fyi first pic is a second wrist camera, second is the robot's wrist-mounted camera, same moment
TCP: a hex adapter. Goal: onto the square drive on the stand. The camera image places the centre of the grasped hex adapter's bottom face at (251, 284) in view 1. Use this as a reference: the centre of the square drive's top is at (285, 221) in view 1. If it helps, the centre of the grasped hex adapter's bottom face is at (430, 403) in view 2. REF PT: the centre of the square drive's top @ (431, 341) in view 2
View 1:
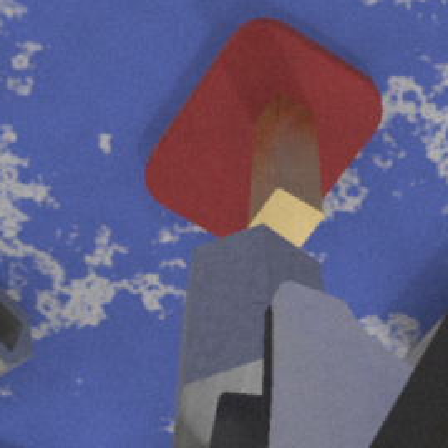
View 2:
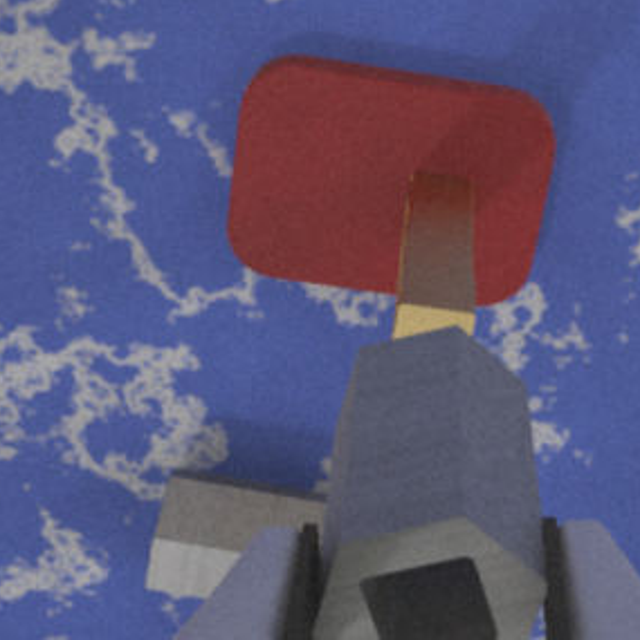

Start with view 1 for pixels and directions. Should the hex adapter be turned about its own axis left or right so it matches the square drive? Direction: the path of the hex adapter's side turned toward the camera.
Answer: right
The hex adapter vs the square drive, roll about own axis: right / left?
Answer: left
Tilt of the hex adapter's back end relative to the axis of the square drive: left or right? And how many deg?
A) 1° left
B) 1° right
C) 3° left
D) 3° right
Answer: D
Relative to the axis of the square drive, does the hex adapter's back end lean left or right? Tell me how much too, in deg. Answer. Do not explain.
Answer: 3° right
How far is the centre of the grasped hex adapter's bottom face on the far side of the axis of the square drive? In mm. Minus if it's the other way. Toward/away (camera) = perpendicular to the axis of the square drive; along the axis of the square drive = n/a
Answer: -2.7
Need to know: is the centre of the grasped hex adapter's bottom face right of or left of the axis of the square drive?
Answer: left
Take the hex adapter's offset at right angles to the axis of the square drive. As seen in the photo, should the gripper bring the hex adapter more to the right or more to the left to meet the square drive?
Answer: It should bring it more to the right.
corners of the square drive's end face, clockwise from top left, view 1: (278, 187), (325, 214), (293, 255), (246, 228)
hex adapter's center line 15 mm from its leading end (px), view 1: (253, 353)
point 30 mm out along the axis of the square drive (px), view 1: (287, 337)
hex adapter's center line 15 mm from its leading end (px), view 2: (430, 501)
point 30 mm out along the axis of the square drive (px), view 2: (424, 500)
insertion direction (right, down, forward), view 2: [-0.02, -0.35, 0.94]
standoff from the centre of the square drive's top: 21.7 mm
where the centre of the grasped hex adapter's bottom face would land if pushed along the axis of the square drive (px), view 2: (435, 300)
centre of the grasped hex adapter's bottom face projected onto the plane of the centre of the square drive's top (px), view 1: (254, 207)
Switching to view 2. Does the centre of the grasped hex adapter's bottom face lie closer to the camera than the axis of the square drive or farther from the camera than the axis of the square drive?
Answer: closer
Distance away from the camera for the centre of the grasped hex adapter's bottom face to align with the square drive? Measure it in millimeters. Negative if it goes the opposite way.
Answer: 5.9
